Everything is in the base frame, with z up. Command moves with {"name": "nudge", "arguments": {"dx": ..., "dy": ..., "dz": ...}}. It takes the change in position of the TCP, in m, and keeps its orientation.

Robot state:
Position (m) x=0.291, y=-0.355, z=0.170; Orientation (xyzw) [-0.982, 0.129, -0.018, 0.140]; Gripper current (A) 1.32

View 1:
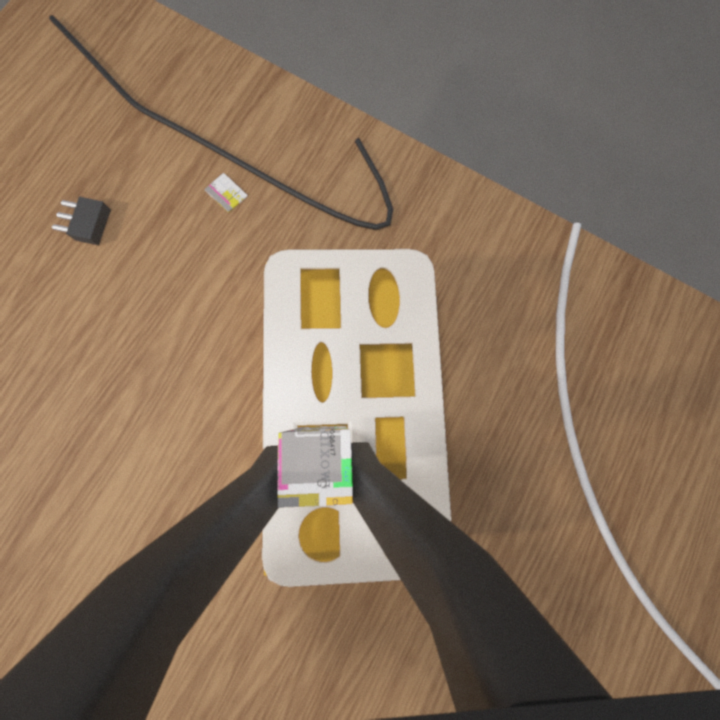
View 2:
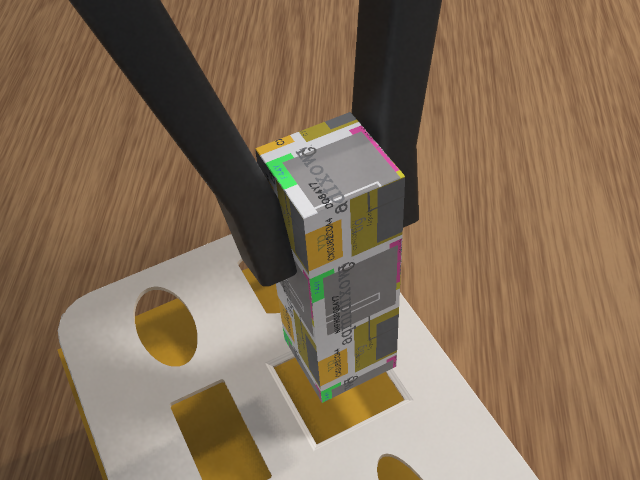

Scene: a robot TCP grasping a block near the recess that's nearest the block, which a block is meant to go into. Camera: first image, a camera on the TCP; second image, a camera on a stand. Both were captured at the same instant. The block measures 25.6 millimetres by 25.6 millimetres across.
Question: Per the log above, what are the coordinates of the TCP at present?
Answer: x=0.291, y=-0.355, z=0.170
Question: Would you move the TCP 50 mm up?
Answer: {"name": "nudge", "arguments": {"dx": 0.000, "dy": 0.000, "dz": 0.050}}
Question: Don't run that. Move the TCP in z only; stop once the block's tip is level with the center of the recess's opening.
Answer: {"name": "nudge", "arguments": {"dx": 0.000, "dy": 0.000, "dz": -0.021}}
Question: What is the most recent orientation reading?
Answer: [-0.982, 0.129, -0.018, 0.140]
